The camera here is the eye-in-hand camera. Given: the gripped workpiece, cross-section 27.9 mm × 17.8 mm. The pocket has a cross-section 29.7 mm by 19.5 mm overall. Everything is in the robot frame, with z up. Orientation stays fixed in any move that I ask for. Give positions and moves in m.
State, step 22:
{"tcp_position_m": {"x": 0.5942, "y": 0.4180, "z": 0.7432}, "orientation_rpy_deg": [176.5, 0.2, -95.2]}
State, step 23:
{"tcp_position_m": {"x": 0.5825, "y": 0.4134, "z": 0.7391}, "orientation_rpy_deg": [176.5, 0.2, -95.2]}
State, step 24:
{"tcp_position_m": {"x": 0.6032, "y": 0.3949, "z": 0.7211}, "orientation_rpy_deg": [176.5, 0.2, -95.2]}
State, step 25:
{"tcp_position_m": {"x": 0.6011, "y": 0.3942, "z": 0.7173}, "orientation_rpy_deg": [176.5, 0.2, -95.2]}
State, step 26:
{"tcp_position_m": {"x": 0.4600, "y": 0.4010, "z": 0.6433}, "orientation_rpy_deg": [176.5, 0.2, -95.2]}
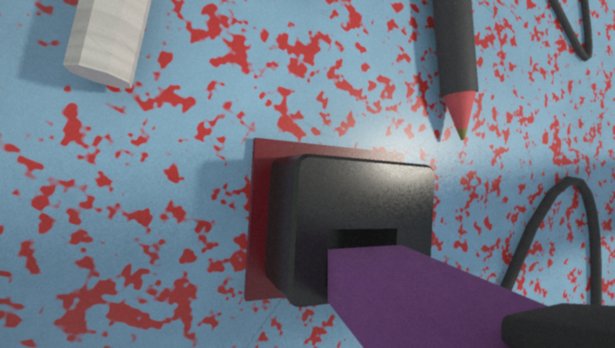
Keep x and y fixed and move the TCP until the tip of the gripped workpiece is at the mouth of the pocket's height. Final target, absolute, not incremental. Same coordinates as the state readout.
{"x": 0.4600, "y": 0.4010, "z": 0.6410}
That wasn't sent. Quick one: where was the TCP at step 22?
{"x": 0.5942, "y": 0.4180, "z": 0.7432}
